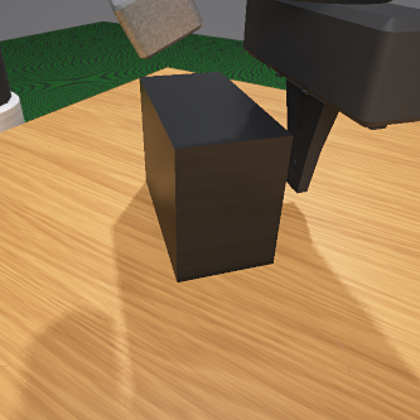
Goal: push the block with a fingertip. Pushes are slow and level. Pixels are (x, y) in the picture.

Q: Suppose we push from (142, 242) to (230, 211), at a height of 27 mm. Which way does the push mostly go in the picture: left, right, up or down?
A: right

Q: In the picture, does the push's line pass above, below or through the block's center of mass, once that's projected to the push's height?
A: Below it

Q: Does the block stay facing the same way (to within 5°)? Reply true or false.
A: false
